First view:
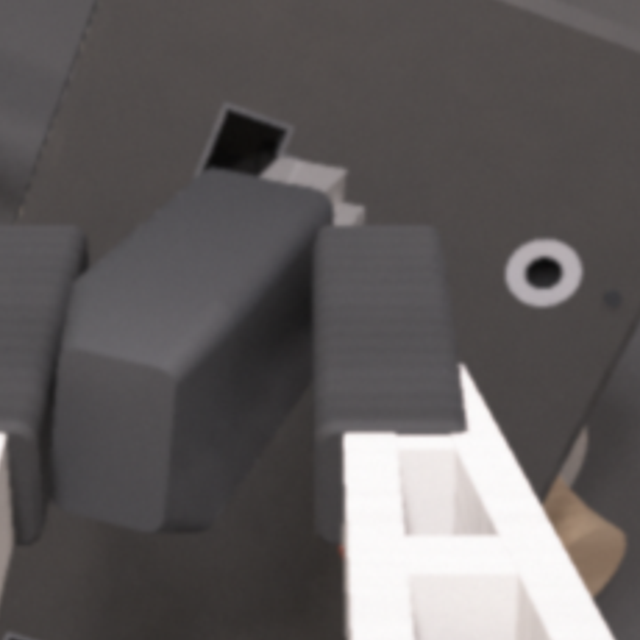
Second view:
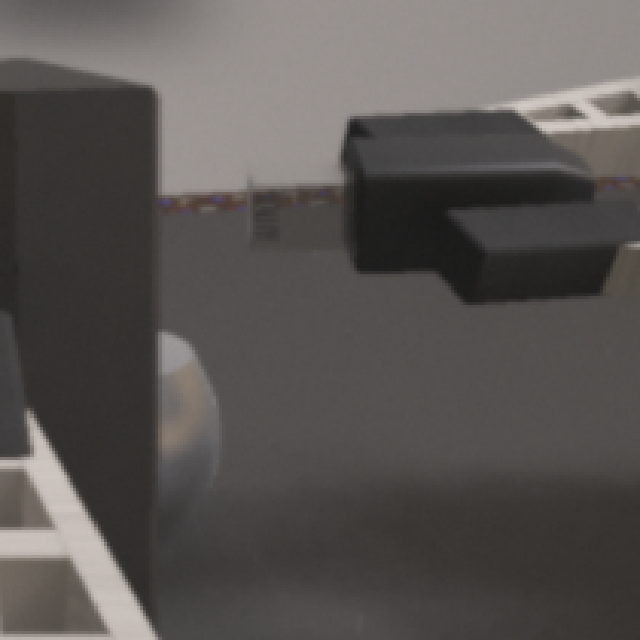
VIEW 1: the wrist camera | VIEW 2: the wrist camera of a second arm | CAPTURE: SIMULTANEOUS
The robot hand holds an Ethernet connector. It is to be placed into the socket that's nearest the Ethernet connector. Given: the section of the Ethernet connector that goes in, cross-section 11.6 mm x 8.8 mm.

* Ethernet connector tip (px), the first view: (307, 220)
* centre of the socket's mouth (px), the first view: (238, 165)
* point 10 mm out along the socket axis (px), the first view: (234, 208)
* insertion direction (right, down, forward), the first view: [0.00, -0.36, 0.93]
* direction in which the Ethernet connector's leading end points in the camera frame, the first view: [0.29, -0.20, 0.94]
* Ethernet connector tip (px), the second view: (249, 208)
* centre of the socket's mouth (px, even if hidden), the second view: (117, 273)
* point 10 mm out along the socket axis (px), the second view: (181, 270)
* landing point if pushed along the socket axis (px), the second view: (107, 215)
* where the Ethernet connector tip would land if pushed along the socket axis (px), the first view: (308, 119)
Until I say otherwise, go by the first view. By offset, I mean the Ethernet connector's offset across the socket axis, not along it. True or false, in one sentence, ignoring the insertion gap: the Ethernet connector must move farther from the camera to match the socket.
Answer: True, it must move farther from the camera.
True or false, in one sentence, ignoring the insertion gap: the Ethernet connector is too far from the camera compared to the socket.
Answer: False, it is not too far from the camera.
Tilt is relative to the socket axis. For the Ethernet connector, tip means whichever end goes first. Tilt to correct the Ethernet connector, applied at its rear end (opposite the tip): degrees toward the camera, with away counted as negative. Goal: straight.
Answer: -7.9°
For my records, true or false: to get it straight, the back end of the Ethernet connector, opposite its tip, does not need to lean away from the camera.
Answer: False
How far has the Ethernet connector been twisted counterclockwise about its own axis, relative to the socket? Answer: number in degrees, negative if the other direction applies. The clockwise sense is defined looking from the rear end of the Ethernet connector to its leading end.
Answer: +16.8
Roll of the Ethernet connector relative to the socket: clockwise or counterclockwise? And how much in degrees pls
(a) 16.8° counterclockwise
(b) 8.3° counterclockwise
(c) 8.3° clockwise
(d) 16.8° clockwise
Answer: a
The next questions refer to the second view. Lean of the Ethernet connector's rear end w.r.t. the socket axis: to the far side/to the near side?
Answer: near side
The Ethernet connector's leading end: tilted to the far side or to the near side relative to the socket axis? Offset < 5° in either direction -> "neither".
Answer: far side
